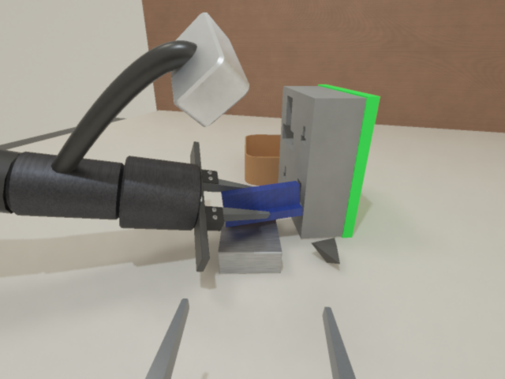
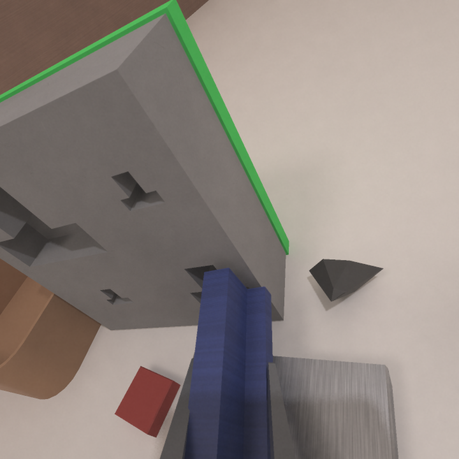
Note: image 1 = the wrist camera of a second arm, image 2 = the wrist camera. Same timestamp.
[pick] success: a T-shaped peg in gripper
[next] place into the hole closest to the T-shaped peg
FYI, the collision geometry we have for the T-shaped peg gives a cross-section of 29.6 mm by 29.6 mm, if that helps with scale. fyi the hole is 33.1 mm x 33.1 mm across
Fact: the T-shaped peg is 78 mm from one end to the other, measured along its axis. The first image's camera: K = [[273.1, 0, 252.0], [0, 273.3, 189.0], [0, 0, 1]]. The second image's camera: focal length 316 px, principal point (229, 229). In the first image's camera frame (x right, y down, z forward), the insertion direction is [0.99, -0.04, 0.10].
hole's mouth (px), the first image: (298, 194)
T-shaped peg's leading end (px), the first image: (298, 195)
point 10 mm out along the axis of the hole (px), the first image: (289, 195)
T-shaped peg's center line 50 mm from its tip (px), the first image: (250, 202)
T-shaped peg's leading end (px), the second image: (230, 285)
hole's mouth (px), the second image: (214, 285)
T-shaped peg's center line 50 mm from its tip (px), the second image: (223, 407)
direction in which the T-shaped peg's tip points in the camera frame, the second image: [0.06, -0.79, 0.61]
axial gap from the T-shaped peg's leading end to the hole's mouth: 4 mm
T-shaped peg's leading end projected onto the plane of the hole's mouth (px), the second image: (231, 278)
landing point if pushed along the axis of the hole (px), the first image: (301, 195)
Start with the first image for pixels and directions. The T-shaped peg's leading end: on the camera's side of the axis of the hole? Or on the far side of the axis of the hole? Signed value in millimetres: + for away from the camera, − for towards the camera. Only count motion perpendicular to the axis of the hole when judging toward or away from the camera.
-12
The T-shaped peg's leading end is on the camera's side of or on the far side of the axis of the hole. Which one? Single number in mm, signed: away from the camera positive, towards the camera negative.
-12
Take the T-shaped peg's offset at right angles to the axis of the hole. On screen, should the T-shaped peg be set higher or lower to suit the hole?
higher
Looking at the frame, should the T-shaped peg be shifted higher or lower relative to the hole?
Higher
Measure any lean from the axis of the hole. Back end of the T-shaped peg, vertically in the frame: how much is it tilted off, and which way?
5.7°, down
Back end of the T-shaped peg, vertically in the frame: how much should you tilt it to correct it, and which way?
5.7°, up
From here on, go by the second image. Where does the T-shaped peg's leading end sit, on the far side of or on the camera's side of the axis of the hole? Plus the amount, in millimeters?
camera's side, 10 mm
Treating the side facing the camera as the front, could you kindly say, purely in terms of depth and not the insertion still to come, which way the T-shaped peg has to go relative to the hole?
Toward the back
